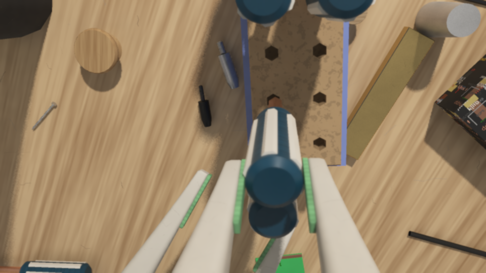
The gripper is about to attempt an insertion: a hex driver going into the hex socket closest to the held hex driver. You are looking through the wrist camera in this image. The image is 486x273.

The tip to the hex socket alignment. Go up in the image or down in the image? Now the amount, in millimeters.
down, 0.4 mm
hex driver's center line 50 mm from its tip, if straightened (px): (274, 125)
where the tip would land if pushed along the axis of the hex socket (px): (275, 100)
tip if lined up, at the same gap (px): (273, 104)

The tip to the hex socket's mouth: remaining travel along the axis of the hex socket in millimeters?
Hard to tell from nearly end-on: probably 0 to 21 mm. A look from the side would help.

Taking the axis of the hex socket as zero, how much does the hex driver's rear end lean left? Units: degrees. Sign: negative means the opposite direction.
0

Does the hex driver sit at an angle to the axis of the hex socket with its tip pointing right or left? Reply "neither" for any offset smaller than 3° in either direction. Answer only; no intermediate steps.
neither
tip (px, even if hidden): (275, 103)

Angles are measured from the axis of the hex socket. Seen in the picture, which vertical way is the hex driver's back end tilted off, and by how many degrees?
Down, 3°

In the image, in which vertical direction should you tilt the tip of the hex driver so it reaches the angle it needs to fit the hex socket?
Down
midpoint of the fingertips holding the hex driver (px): (274, 163)

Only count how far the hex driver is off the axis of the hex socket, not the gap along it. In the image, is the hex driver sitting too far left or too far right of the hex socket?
Right

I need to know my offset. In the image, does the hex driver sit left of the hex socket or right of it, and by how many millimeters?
Right of it, 1.5 mm
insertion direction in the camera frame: [0.09, -0.30, 0.95]
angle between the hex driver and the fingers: 9°
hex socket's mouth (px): (273, 100)
